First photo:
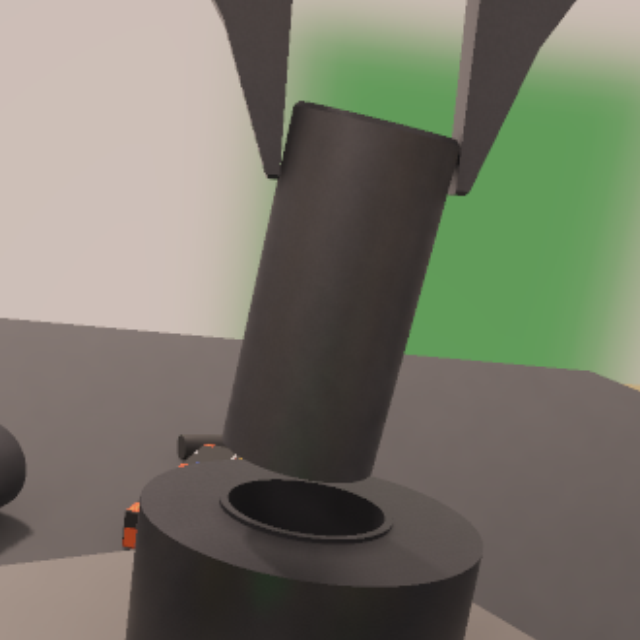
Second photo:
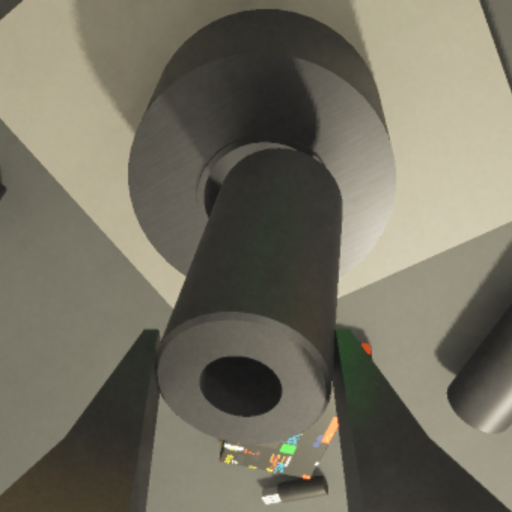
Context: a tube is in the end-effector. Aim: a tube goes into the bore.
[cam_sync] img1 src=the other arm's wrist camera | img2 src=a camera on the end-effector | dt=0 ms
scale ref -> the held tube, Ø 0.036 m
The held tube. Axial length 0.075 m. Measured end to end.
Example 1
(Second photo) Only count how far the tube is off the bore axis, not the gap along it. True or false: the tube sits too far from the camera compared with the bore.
False
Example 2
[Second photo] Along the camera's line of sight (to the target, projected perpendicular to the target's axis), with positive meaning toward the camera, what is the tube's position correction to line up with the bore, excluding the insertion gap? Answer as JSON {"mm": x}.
{"mm": -6.7}
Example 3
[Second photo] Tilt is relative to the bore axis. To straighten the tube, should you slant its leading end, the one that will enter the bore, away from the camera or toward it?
toward
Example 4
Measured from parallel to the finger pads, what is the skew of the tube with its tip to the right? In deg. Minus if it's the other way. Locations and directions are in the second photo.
8
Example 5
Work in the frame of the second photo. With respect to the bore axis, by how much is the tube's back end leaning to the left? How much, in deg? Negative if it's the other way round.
5
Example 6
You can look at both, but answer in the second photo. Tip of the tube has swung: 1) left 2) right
2
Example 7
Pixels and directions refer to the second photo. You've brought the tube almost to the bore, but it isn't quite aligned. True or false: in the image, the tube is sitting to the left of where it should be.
False
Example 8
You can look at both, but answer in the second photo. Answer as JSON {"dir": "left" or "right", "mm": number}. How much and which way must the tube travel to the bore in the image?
{"dir": "left", "mm": 4.5}
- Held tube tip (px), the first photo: [297, 452]
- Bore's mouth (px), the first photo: [306, 505]
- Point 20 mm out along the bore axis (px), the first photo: [318, 427]
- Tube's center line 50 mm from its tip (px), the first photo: [349, 239]
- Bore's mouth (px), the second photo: [265, 201]
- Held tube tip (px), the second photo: [279, 208]
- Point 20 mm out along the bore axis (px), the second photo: [262, 236]
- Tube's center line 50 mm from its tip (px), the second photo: [257, 312]
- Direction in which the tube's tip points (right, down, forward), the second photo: [0.14, -0.66, 0.74]
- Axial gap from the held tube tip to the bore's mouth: 15.1 mm
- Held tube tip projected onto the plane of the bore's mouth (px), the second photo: [281, 183]
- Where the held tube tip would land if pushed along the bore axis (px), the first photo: [288, 512]
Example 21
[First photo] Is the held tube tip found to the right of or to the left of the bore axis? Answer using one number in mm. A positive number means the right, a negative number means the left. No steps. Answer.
-4.1
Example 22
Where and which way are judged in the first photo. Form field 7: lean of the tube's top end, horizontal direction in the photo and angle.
Right, 5°
